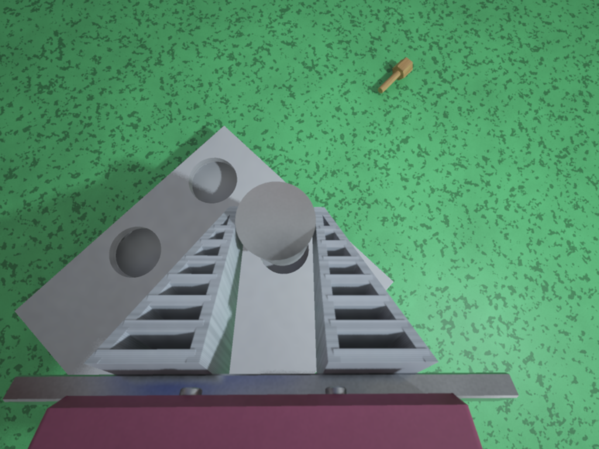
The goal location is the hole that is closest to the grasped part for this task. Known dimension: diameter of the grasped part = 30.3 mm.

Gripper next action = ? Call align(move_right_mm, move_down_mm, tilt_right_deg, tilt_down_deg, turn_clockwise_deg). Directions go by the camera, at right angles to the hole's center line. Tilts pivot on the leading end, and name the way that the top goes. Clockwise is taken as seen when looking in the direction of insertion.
align(0.0, 1.9, 0, 0, 0)
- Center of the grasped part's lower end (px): (282, 240)
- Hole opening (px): (283, 248)
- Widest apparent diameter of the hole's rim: 51 px
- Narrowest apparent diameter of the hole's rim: 50 px
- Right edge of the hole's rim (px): (309, 248)
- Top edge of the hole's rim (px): (284, 223)
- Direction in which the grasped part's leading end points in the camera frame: [-0.02, 0.19, 0.98]
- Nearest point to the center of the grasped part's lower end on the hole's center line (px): (282, 243)
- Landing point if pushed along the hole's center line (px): (283, 245)
